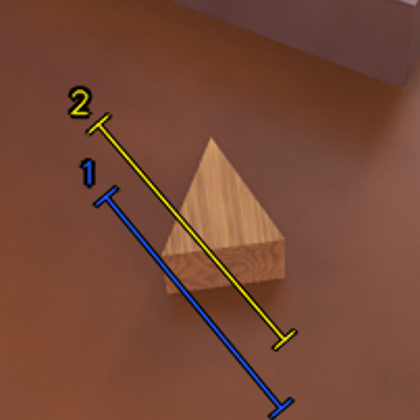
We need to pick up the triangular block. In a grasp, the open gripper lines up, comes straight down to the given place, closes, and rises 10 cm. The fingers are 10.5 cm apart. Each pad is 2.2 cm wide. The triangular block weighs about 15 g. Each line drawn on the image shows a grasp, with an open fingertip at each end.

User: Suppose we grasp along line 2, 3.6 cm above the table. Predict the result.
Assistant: A finger catches its edge, and pushes it aside.
